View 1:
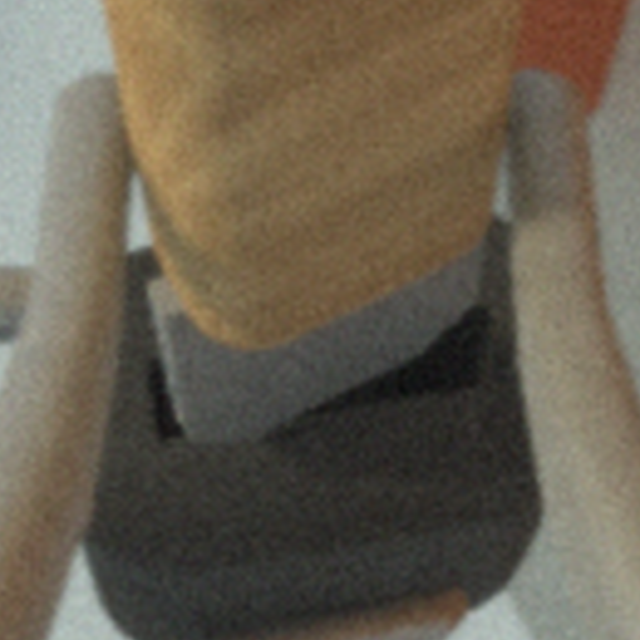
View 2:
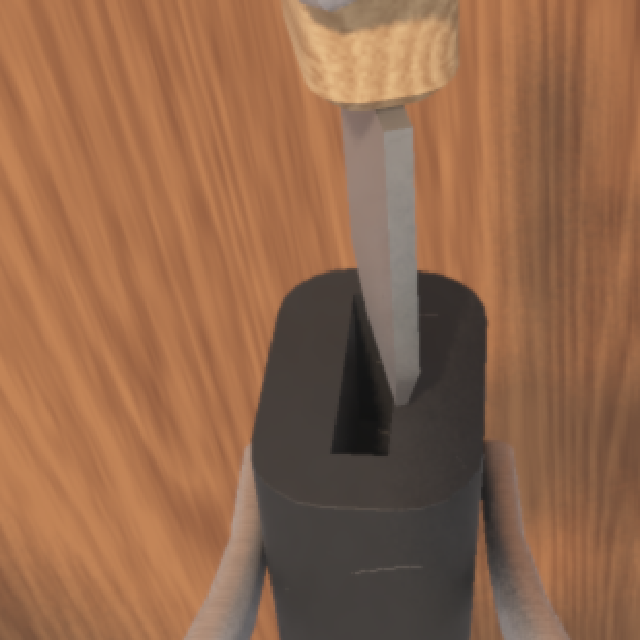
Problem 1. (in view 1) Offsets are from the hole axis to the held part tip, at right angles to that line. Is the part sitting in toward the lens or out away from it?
in
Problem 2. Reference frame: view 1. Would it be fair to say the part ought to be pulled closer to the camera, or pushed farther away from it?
pushed
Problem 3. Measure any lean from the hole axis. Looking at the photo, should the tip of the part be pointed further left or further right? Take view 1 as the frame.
It should be pointed further left.
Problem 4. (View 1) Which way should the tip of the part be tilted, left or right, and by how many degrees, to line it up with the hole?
Left, 2 degrees
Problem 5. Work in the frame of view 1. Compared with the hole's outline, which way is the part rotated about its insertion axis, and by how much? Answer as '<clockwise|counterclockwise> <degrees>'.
counterclockwise 17
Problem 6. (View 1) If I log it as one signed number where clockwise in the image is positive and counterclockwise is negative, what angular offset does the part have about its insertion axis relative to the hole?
-17°
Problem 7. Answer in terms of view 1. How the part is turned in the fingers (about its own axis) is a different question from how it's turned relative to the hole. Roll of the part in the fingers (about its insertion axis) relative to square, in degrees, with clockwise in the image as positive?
-27°
